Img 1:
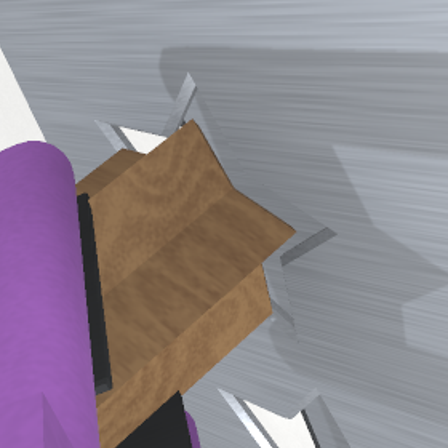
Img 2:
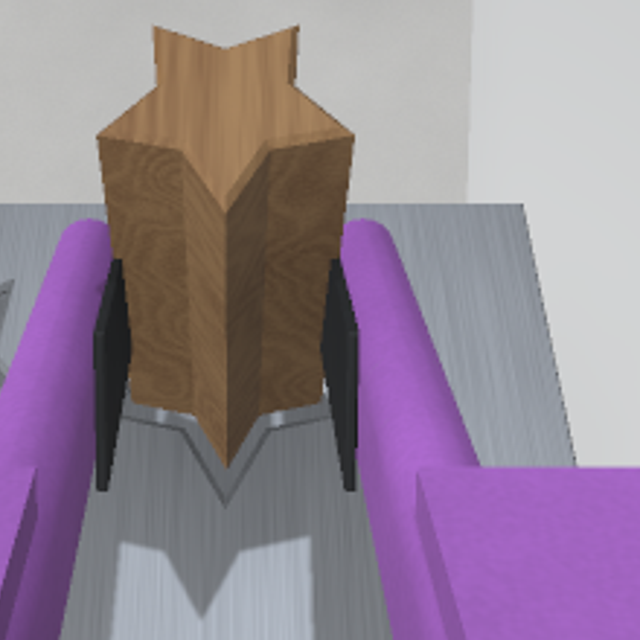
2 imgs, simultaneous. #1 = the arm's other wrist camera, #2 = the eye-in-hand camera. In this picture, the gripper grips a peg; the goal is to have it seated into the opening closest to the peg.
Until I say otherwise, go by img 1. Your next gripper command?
It's lined up and straight, so push it straight in.
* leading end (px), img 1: (213, 212)
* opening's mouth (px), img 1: (211, 211)
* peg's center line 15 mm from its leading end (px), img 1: (123, 287)
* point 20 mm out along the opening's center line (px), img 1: (90, 312)
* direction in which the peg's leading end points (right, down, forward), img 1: [0.72, -0.60, 0.36]
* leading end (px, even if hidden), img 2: (226, 377)
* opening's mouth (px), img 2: (225, 373)
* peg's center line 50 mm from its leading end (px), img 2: (225, 172)
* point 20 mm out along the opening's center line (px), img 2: (225, 303)
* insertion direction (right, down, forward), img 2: [0.00, 0.68, 0.74]
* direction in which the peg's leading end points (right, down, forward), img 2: [0.00, 0.68, 0.73]
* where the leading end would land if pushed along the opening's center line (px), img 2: (226, 377)
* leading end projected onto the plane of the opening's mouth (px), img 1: (214, 211)
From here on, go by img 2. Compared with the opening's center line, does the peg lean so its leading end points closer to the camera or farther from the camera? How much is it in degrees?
closer, 0.1 degrees
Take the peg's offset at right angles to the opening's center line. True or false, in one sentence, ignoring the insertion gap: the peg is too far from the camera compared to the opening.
False, it is not too far from the camera.
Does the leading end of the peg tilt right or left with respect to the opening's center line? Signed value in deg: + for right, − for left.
0.1
